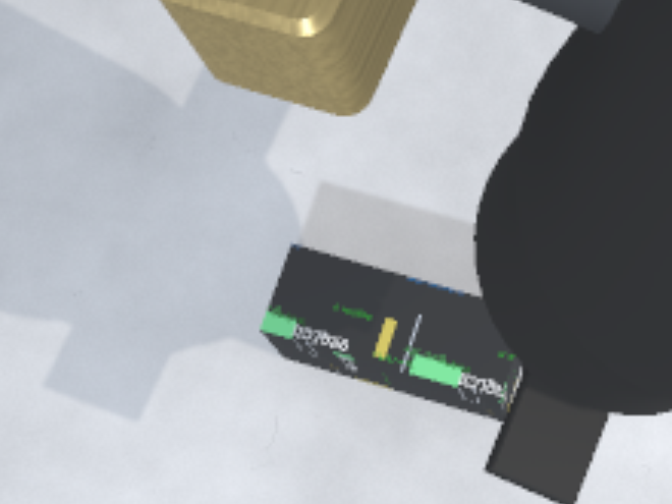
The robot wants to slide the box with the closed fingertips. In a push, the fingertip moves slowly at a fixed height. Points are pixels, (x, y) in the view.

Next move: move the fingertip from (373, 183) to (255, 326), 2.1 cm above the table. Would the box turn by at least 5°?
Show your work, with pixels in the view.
In the view, it goes mostly down.
The center of mass is at (401, 335). Projected to the push's height, it's at (399, 330).
The push's line passes left of the center of mass.
Pushing down, left of the center of mass, turns it counterclockwise.
Answer: Yes
